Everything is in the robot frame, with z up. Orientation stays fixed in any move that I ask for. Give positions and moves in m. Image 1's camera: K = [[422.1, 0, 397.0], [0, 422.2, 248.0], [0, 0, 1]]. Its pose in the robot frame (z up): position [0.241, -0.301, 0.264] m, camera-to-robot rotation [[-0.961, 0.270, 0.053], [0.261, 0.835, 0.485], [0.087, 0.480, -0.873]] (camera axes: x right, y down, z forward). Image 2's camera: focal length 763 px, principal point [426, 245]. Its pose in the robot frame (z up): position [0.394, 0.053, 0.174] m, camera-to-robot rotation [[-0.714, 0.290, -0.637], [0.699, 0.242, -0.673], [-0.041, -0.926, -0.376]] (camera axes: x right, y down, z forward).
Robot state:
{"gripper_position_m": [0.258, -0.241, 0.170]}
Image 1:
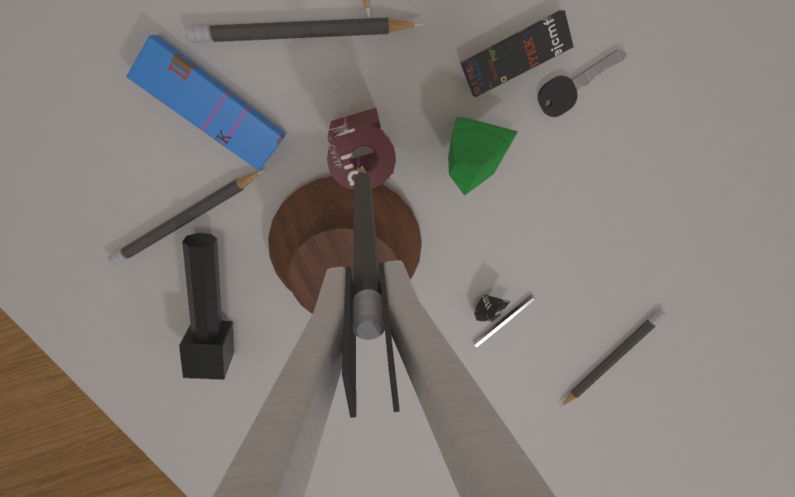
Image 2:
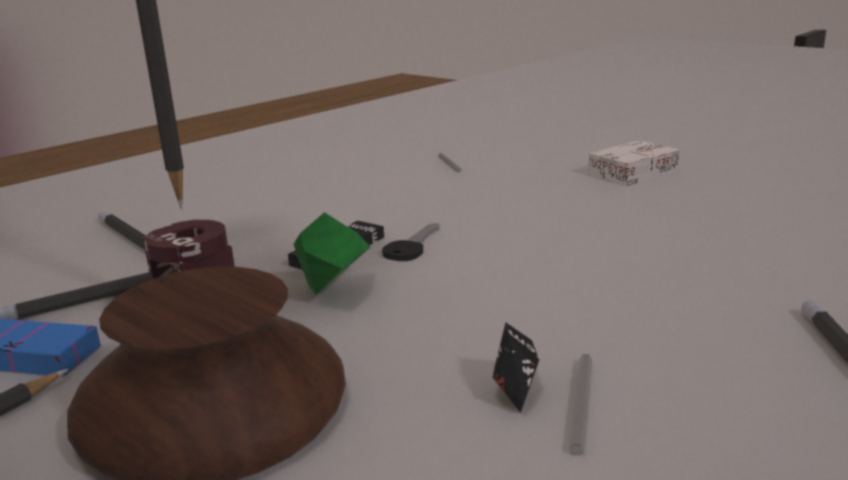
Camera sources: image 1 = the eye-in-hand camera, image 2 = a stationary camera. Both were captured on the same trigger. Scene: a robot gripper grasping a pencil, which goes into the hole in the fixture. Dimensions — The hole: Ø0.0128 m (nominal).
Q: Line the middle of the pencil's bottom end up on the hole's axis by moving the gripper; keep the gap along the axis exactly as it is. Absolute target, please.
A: [0.257, -0.241, 0.170]

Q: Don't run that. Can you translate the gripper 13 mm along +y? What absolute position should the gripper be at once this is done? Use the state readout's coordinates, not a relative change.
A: [0.258, -0.228, 0.170]
